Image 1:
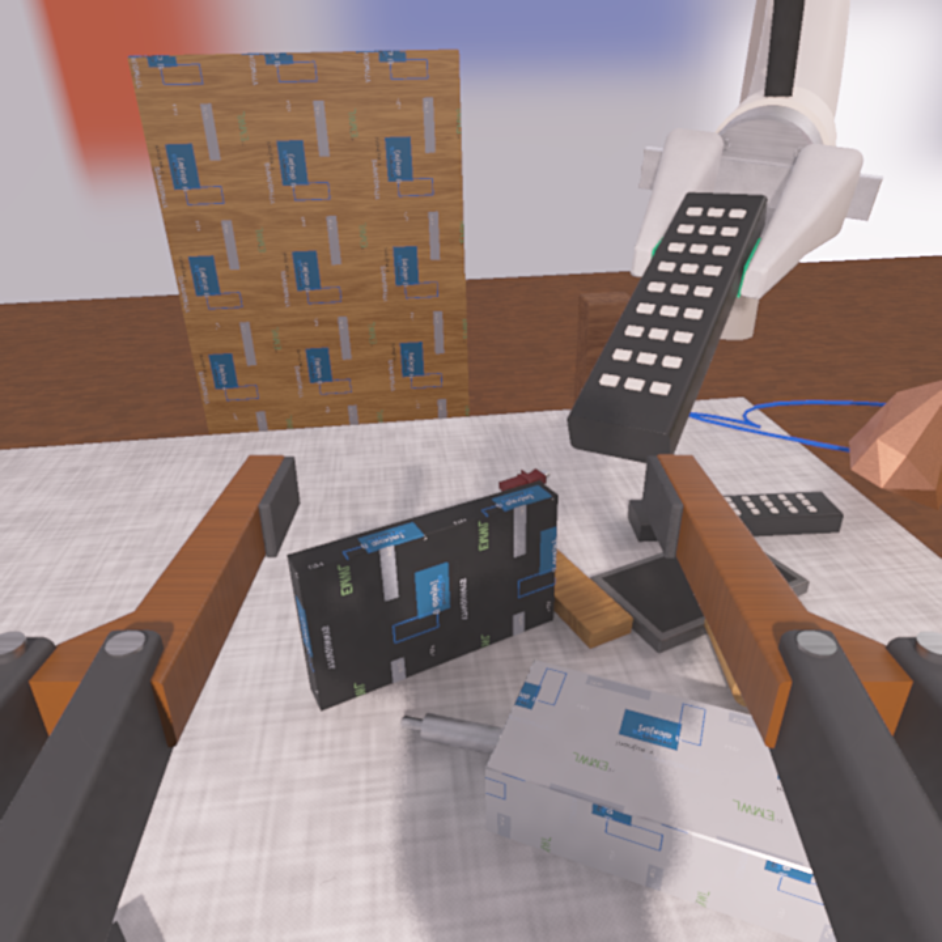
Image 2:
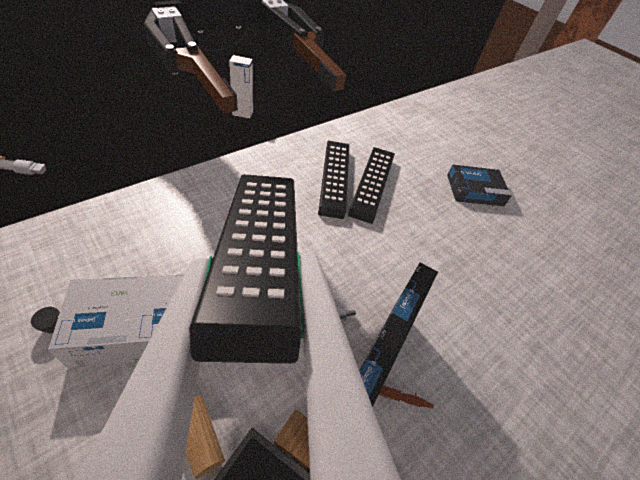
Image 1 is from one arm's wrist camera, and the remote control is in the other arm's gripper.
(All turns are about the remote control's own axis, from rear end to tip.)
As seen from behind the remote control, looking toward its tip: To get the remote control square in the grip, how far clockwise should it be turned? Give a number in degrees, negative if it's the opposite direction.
-6.6
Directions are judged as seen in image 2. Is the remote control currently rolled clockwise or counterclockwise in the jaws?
Clockwise
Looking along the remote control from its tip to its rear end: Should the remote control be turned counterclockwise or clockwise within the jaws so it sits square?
Clockwise
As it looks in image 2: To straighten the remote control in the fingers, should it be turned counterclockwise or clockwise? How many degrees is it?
Counterclockwise, 6.6 degrees
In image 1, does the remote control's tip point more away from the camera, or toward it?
Toward
